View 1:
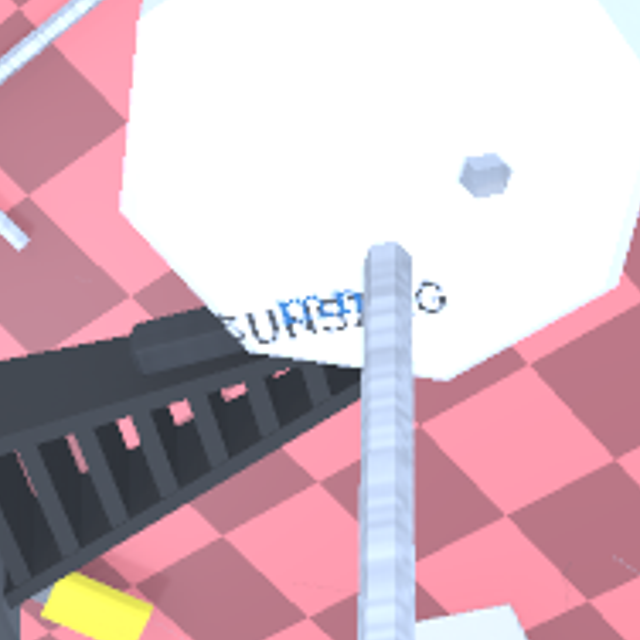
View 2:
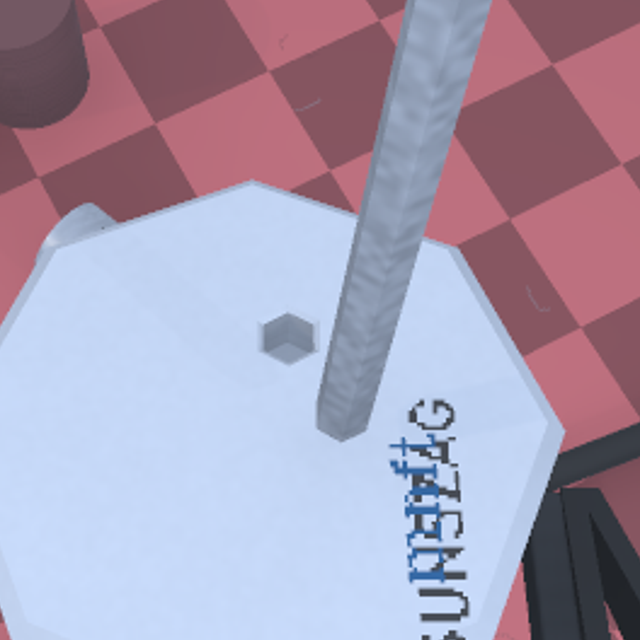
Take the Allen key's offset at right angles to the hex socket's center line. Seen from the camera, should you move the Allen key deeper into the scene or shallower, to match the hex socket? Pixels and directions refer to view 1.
Shallower
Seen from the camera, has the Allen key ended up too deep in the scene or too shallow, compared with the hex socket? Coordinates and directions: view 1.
Too deep
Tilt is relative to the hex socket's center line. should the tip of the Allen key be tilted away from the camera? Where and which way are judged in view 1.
yes
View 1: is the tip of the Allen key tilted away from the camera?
no
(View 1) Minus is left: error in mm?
-6 mm
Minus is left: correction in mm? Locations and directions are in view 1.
6 mm
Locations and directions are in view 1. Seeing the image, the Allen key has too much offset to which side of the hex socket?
The left
